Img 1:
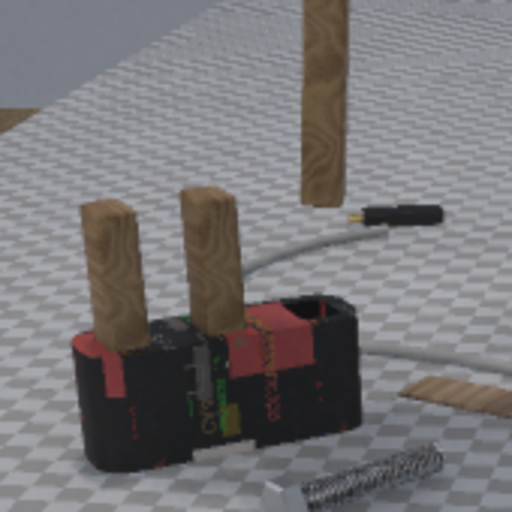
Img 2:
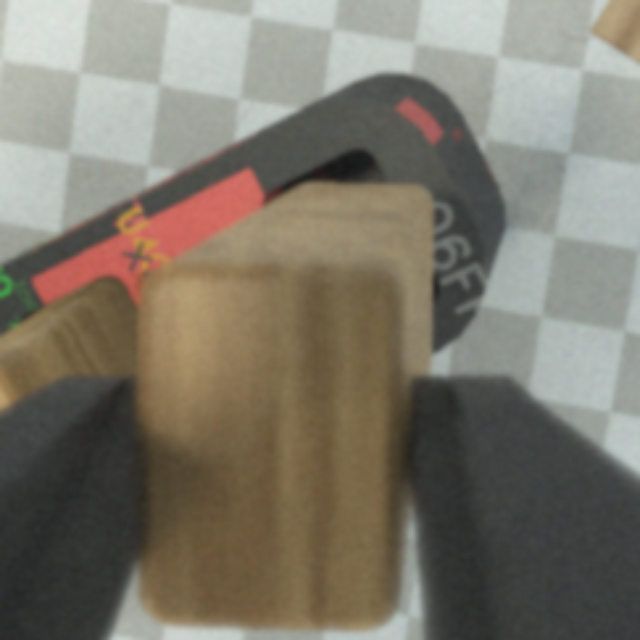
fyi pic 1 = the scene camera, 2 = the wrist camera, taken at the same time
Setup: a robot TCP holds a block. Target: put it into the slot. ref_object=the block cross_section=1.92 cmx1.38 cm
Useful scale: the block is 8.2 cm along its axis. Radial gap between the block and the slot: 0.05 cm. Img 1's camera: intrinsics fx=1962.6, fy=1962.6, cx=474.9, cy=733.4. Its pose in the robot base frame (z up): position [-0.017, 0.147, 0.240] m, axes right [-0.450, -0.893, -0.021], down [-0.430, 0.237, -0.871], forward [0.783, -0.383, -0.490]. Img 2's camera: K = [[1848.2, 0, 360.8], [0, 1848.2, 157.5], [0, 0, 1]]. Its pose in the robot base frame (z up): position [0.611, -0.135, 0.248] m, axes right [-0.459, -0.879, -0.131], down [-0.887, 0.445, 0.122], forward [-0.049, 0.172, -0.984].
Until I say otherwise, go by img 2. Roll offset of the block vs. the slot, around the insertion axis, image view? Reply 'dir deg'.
cw 28

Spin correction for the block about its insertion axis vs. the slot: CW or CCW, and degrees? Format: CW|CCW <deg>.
CCW 28

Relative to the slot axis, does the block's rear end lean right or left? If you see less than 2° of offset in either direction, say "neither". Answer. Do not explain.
Right

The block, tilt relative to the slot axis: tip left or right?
Left

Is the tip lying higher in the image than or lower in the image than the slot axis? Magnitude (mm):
Higher, 3 mm

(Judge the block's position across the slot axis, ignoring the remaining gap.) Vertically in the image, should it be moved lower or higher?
Lower
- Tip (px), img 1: [323, 202]
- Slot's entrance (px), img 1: [311, 309]
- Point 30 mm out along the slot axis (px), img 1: [305, 221]
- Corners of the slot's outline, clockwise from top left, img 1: [279, 304], [319, 298], [343, 313], [302, 320]
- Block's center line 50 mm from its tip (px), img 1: [326, 44]
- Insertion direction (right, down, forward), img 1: [0.02, 0.87, 0.49]
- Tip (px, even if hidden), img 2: [360, 283]
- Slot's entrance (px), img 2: [350, 247]
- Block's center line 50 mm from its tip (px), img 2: [318, 359]
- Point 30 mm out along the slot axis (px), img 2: [309, 298]
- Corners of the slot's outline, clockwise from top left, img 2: [254, 198], [366, 141], [447, 297], [334, 352]
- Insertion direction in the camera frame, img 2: [0.13, -0.12, 0.98]
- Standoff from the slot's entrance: 35 mm
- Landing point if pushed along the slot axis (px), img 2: [400, 225]
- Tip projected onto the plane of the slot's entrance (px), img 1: [329, 306]
